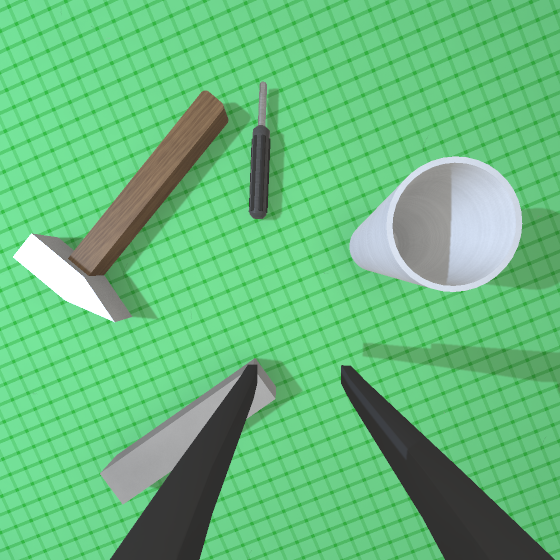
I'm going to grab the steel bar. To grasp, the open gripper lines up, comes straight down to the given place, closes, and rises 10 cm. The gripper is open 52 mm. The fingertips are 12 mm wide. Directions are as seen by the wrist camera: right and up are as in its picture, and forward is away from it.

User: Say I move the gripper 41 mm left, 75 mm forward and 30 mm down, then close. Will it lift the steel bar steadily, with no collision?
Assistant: No.
